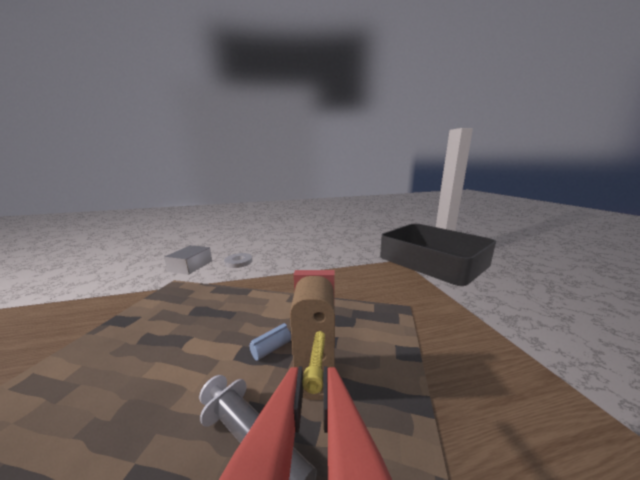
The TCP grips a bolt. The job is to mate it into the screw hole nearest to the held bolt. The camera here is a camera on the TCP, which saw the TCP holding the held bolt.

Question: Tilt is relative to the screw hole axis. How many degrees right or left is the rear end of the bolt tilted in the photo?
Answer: 4° left.
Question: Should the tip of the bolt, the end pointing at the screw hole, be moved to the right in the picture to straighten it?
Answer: No
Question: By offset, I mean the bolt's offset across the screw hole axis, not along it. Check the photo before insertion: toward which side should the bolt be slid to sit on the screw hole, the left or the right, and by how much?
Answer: The left, 1 mm
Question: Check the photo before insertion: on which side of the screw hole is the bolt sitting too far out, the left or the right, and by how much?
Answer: The right, 1 mm
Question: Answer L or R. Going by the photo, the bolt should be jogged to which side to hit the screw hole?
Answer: L
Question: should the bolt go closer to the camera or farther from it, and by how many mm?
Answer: farther from the camera, 1 mm
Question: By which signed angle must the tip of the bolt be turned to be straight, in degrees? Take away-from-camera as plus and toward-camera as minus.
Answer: -8°
